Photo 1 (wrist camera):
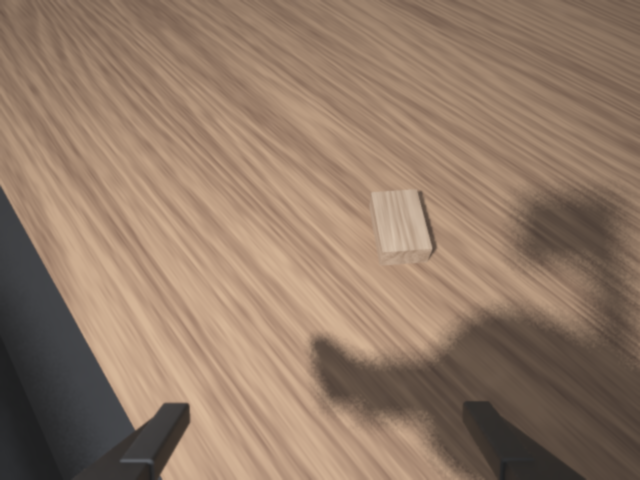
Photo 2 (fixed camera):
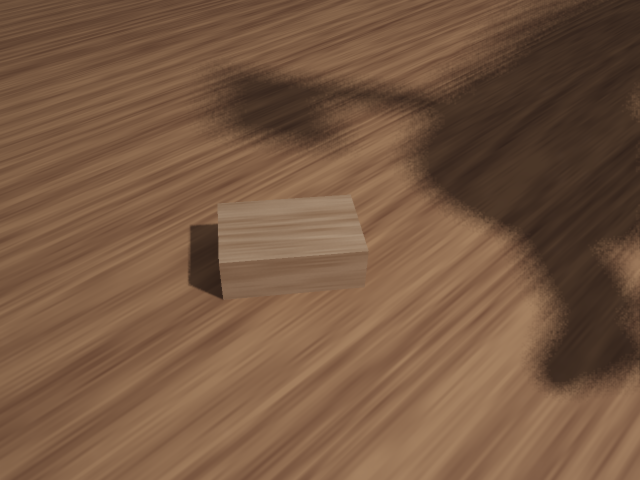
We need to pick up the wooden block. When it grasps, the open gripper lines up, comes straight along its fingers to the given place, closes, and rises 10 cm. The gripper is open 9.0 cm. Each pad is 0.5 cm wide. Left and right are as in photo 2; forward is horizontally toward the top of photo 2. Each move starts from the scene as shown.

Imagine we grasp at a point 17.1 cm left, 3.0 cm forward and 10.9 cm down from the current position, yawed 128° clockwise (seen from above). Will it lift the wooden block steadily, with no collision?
No

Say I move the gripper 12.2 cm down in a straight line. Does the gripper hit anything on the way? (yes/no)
yes

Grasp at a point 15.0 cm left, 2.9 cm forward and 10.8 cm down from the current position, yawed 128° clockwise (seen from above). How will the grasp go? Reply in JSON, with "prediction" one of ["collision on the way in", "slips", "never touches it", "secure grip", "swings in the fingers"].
{"prediction": "slips"}

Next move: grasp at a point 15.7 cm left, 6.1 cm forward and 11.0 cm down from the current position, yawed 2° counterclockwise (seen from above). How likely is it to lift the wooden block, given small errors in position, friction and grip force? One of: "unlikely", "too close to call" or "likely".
likely

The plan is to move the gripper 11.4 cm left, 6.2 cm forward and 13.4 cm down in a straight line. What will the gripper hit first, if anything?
The table

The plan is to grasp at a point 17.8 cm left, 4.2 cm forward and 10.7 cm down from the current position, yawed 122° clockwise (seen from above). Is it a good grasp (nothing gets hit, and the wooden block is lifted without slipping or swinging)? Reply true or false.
false
